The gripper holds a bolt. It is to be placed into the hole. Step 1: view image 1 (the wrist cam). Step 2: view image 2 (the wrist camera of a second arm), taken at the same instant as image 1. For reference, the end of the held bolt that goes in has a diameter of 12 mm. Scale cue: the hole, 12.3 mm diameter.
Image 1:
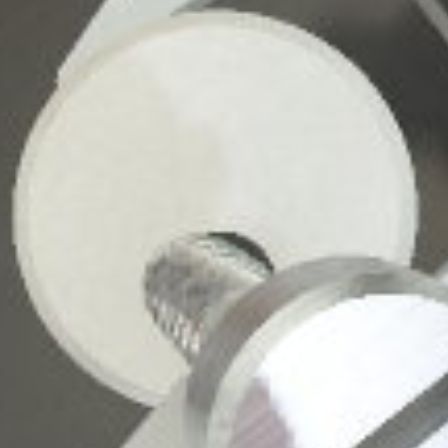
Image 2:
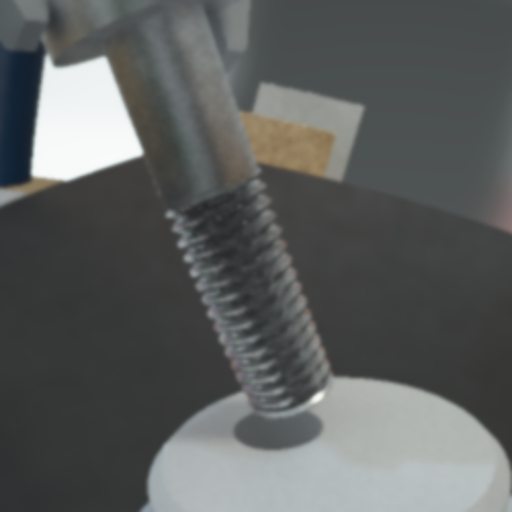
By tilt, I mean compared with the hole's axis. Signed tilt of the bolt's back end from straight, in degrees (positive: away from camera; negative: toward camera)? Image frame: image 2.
-5.4°
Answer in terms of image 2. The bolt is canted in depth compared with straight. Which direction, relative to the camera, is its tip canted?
Away from the camera
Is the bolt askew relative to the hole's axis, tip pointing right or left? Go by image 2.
Right
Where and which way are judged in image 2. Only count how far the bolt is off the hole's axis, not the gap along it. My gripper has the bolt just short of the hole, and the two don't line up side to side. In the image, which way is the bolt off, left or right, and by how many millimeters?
Right, 2.3 mm
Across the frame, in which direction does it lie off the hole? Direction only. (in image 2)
right
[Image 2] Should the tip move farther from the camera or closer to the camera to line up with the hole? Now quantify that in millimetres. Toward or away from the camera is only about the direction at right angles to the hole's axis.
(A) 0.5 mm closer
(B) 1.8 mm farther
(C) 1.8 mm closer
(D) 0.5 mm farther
C
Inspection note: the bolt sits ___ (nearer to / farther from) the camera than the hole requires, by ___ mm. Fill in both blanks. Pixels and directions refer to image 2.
Farther from, 1.8 mm
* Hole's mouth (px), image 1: [222, 285]
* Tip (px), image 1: [194, 285]
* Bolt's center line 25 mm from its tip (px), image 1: [251, 336]
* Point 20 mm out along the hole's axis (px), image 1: [211, 296]
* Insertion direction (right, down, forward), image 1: [-0.15, -0.12, 0.98]
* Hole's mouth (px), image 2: [278, 427]
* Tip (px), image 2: [292, 394]
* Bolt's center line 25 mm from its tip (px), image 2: [224, 221]
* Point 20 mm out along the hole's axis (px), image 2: [269, 281]
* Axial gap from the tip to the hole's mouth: 4.0 mm
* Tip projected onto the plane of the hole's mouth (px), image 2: [294, 420]
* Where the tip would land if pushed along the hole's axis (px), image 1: [196, 284]
